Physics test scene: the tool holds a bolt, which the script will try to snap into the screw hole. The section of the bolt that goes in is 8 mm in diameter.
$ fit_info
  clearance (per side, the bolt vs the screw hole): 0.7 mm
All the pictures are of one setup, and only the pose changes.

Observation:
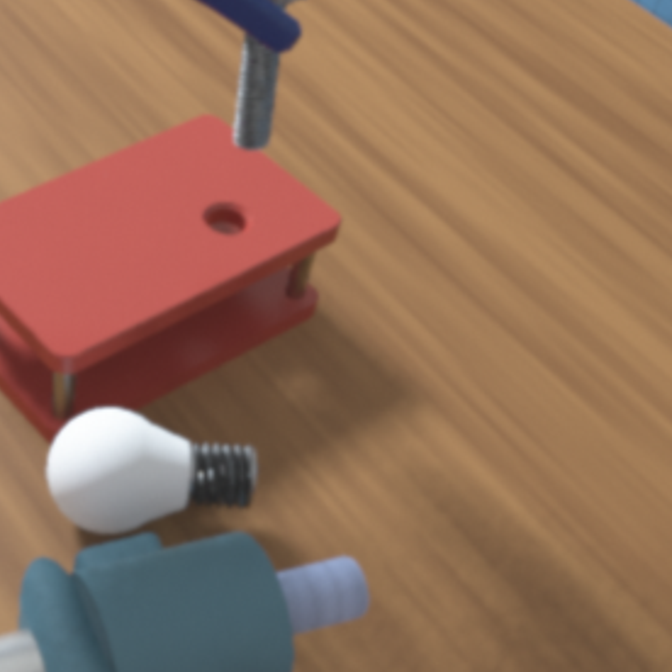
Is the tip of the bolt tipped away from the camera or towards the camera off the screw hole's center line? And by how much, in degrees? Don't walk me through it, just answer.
4° towards
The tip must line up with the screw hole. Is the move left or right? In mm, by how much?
1.9 mm left
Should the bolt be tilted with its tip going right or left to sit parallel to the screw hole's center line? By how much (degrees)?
5° left
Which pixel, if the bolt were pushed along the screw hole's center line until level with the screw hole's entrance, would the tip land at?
[235, 220]

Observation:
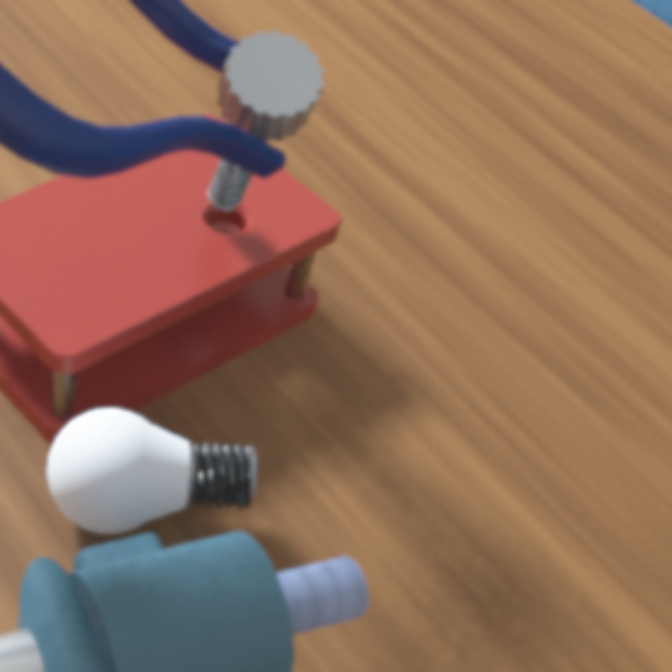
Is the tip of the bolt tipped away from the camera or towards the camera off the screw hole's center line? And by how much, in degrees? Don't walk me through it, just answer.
18° away
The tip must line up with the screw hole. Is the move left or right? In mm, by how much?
1.6 mm right
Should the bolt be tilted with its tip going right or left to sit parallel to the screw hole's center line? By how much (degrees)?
7° right
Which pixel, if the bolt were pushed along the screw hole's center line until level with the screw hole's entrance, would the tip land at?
[220, 218]

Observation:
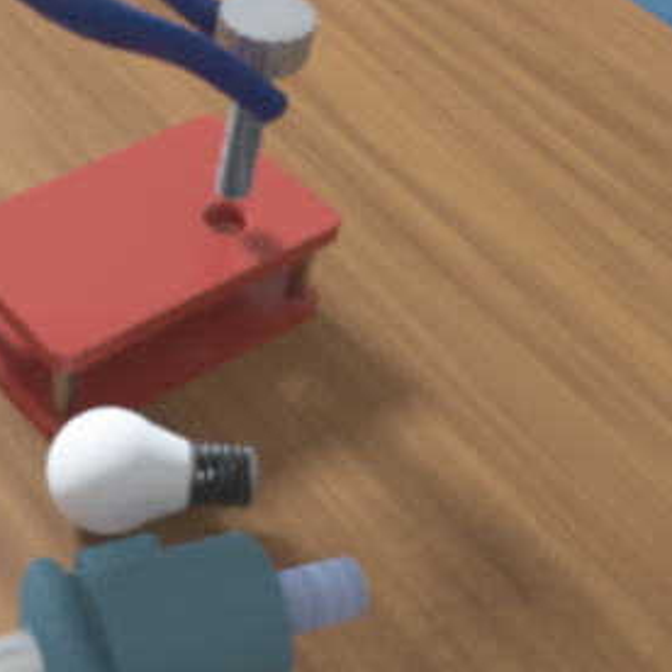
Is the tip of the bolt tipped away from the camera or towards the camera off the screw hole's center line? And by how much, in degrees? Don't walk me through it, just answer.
0°
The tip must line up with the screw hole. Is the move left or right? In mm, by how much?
0.0 mm
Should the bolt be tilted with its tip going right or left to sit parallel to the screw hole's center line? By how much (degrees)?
0°
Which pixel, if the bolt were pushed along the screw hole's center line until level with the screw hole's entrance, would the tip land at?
[227, 218]

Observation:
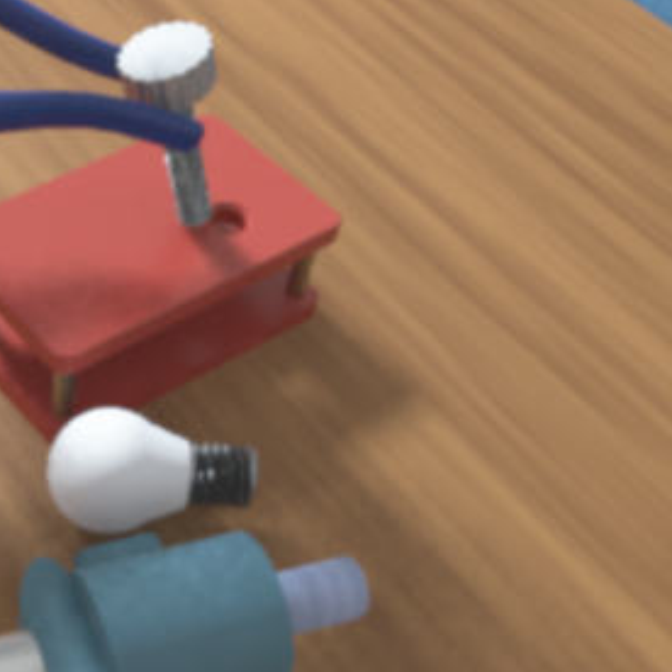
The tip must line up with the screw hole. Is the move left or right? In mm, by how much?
7.3 mm right
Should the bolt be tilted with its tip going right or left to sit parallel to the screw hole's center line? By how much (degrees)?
16° left
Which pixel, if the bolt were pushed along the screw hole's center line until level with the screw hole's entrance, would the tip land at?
[194, 221]

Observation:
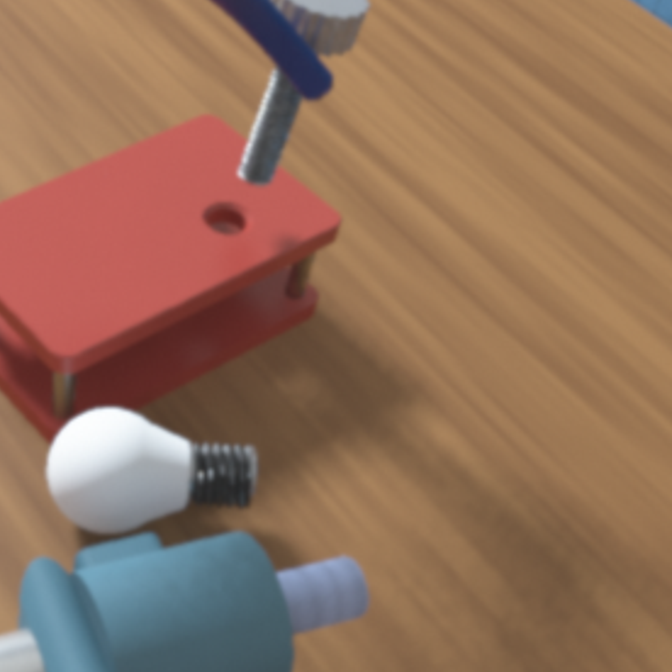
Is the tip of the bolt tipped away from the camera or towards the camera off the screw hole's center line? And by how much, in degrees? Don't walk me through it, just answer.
6° towards
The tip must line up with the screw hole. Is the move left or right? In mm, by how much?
4.2 mm left
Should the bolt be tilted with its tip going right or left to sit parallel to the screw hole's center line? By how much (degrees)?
7° right
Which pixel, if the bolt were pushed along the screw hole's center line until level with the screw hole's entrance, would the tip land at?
[246, 214]

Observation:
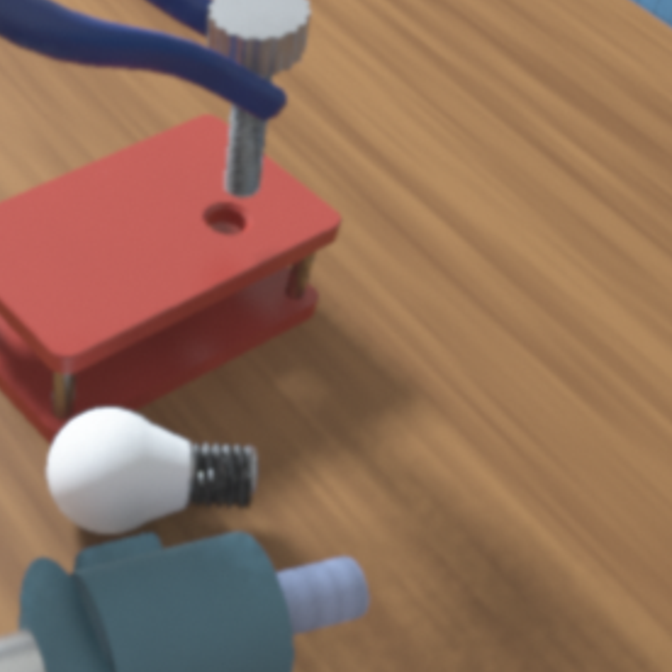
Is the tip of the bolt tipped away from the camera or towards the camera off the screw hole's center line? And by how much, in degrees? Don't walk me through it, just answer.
3° away
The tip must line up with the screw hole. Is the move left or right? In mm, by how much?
1.9 mm left
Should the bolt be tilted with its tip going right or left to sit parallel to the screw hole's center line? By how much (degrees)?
5° left
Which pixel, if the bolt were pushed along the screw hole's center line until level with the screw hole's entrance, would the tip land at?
[233, 229]

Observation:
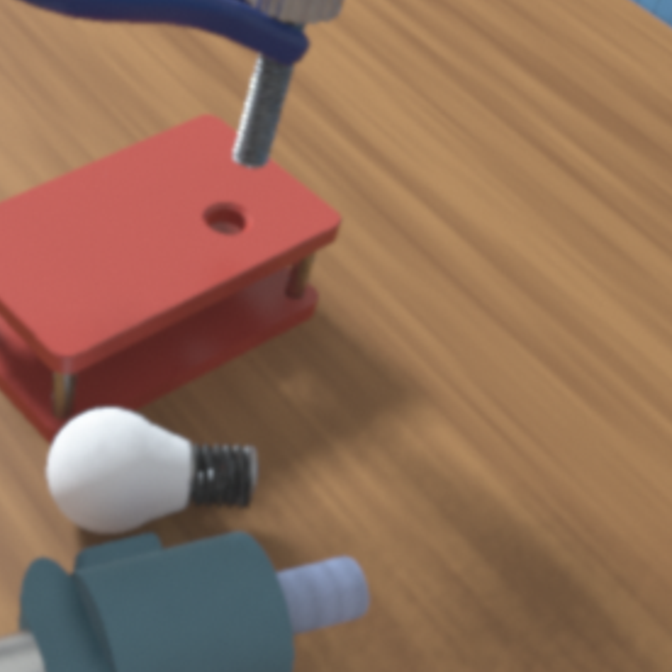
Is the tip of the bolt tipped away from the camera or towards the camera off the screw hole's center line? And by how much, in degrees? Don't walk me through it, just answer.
9° towards
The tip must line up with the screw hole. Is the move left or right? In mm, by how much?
2.3 mm left
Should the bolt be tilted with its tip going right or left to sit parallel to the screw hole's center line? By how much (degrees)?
3° right
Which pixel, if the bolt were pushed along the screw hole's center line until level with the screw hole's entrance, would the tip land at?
[237, 219]

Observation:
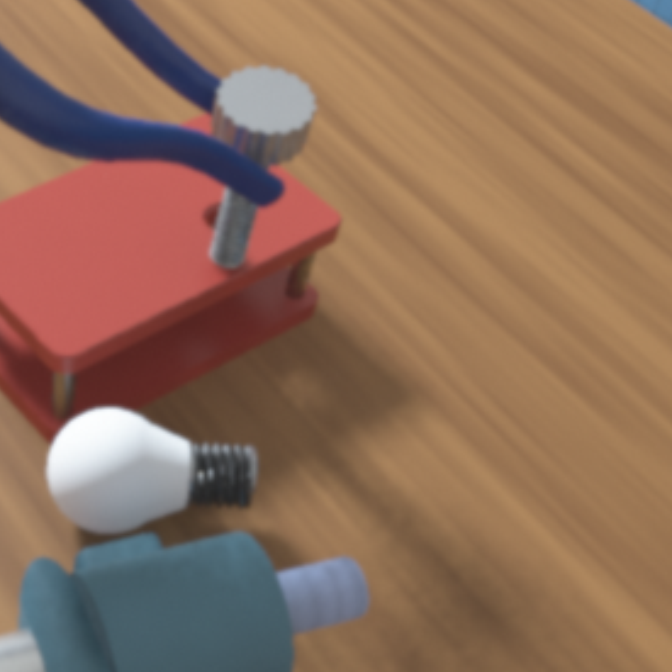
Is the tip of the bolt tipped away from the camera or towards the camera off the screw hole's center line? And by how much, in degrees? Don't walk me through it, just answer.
5° away
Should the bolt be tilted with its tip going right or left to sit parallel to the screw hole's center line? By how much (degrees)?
2° right
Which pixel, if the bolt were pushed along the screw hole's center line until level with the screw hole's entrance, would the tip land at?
[226, 258]
